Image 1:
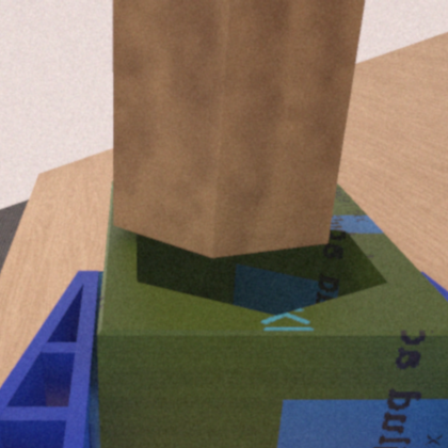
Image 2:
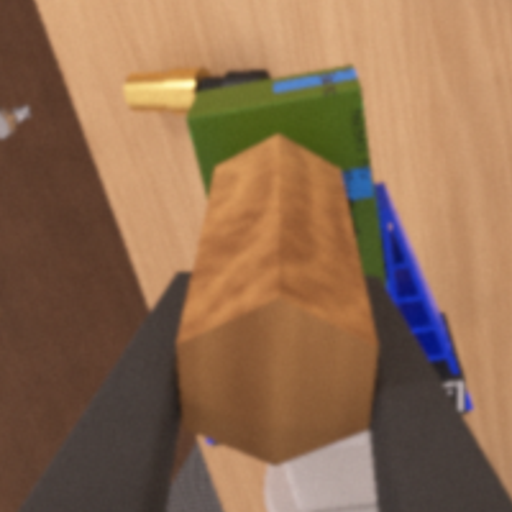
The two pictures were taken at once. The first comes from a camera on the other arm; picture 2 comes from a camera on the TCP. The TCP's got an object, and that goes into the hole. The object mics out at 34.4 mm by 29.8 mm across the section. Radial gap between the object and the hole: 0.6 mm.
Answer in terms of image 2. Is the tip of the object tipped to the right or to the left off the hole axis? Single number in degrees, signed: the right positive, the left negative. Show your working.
Tip at [277, 200]
50 mm back along its center line: [276, 327]
If it were straight, that would be at [274, 325]
The difference has a component of 2.6 px to the right
At about 5.71 px/mm, that's 2.6 / 5.71 = 0.5 mm
Its tail end leans asin(0.5 / 50) = 1° that way, so its tip points to the left
Answer: -1

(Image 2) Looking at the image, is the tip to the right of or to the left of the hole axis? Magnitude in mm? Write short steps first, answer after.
Tip at [277, 200], hole at [295, 239]
Gap along the axis ≈ 1.5 mm
Pushed straight in, it lands at [277, 198]
Its miss has a component of 18.2 px to the left
Scale that way ≈ 3.99 px/mm
Offset = 18.2 / 3.99 = 4.6 mm
Answer: left, 4.6 mm

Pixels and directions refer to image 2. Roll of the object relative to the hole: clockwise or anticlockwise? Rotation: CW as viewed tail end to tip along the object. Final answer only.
clockwise

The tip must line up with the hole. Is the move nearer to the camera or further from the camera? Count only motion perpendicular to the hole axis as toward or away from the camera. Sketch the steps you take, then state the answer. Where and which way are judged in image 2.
Image 2: tip at [277, 200], hole at [295, 239]
Image 1: tip at [223, 213], hole at [251, 254]
Let g be the gap along the axis, d the offset away from image 2's camera, and s the offset to the right in image 2
s ≈ -4.6 mm
In image 2 it looks -9.7 mm out along the axis: 0.49 g + 0.87 d + 0.03 s = -9.7
In image 1 it looks 5.8 mm out along the axis: 0.93 g - 0.37 d + 0.01 s = 5.8
Solving: g = 1.6 mm, d = -11.9 mm
Answer: further
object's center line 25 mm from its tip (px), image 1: [236, 33]
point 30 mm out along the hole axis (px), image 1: [273, 10]
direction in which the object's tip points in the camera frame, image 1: [-0.02, 0.88, 0.47]
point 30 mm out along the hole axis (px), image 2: [297, 308]
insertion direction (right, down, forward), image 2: [0.01, -0.48, 0.88]
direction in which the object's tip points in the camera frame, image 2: [0.00, -0.49, 0.87]
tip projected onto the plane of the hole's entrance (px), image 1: [222, 223]

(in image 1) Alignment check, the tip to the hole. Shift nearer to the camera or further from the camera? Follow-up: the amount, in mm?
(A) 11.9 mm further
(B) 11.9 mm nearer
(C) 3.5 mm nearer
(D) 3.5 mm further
B

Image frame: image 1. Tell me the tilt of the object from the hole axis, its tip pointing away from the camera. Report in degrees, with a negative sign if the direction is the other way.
+1

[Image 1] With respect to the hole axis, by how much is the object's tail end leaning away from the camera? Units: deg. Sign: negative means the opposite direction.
-1
